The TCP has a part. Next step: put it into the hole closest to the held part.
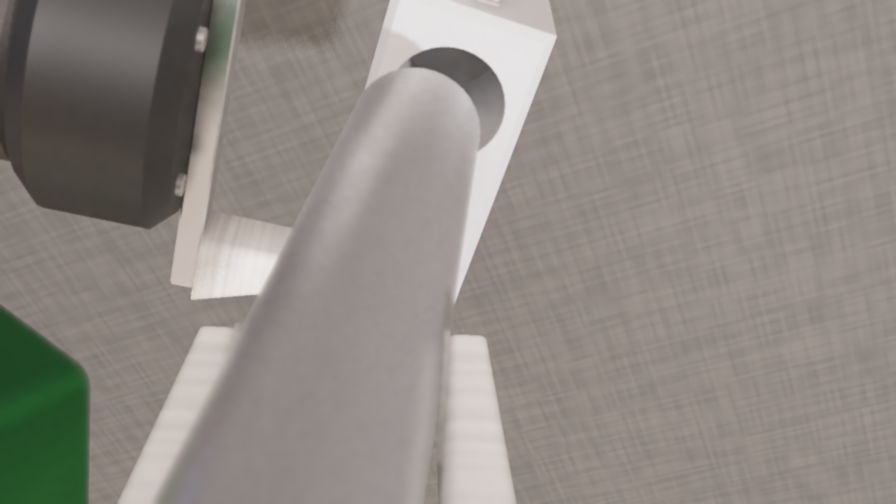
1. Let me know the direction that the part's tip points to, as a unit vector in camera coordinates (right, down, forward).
[0.09, -0.49, 0.87]
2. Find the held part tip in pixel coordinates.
[415, 130]
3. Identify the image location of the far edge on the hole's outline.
[436, 159]
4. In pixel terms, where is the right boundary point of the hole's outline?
[504, 115]
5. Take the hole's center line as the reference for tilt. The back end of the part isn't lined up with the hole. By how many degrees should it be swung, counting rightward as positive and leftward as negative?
+3°
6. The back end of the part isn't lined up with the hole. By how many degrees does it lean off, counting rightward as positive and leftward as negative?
-3°
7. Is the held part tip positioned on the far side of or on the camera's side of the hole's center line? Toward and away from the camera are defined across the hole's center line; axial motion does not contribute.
camera's side
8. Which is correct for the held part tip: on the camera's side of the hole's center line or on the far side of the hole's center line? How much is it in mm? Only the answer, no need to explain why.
1.3 mm to the camera's side
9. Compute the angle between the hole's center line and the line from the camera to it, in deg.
20
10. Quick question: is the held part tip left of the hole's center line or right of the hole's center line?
left
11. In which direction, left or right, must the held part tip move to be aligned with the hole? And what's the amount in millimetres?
5.3 mm right
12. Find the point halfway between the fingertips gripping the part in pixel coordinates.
[347, 353]
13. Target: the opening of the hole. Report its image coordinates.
[445, 105]
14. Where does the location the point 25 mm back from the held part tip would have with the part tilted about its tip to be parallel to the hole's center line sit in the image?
[405, 183]
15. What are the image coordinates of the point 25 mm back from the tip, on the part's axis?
[398, 182]
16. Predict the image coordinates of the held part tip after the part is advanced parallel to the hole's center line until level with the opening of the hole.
[422, 95]
